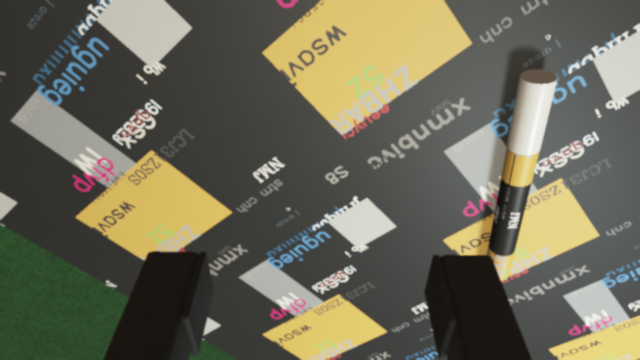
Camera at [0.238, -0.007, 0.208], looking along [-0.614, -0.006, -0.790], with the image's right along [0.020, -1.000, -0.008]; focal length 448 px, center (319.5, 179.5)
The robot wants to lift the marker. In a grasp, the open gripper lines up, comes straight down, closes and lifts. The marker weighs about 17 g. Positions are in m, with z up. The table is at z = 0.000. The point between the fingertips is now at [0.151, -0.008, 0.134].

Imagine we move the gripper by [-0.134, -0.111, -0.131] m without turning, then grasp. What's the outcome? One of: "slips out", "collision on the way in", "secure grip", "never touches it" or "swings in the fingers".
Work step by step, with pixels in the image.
Open fingertips: [444, 255] and [525, 256]
Their height above the table: 0.003 m
Way in: clear.
The fingers overlap it by 0.013 m from their tips.
Width at the pads: 0.015 m
Once gripped, the pads press on it head-on.
Weight: about 17 g
Center of mass: [514, 189], 0.062 m horizontally from the middle of where it's gripped
The pads can hold that.
Answer: secure grip

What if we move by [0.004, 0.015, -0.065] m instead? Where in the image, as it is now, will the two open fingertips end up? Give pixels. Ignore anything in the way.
[203, 122] and [354, 124]

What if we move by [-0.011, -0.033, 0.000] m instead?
[341, 302] and [545, 304]

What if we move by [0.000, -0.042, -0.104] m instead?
[355, 86] and [480, 88]

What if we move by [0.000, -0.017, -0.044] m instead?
[288, 167] and [454, 169]
